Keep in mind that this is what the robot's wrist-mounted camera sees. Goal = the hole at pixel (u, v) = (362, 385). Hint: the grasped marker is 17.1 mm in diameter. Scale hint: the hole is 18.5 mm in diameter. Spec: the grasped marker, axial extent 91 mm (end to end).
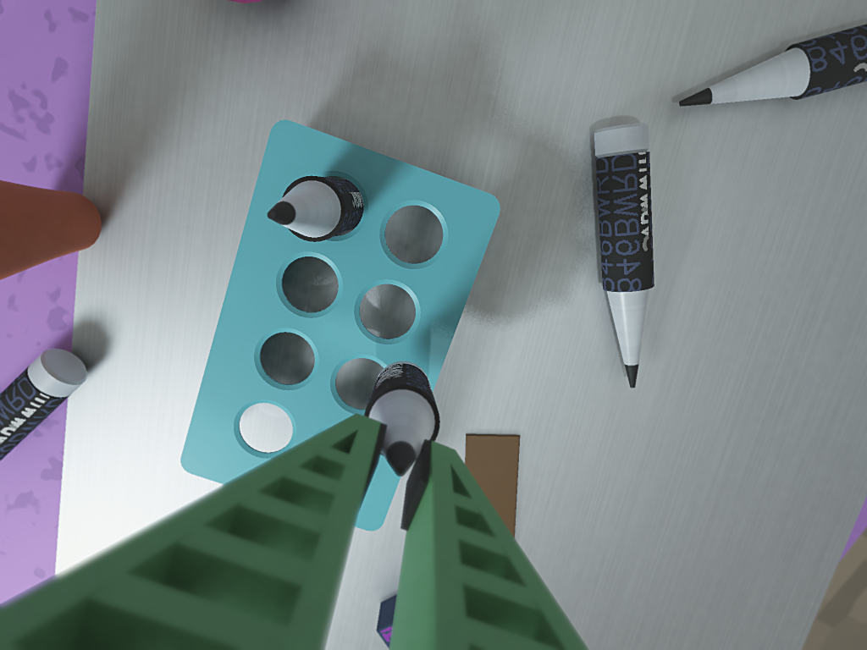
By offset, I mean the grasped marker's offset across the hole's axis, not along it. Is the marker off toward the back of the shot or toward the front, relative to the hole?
Toward the front
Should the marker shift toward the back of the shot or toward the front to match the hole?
Toward the back
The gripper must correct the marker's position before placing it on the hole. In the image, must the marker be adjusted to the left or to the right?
To the left
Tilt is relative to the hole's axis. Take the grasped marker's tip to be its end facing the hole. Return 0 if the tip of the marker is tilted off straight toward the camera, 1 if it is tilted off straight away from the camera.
1
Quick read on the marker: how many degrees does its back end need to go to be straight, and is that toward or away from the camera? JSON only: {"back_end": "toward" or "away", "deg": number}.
{"back_end": "away", "deg": 12}
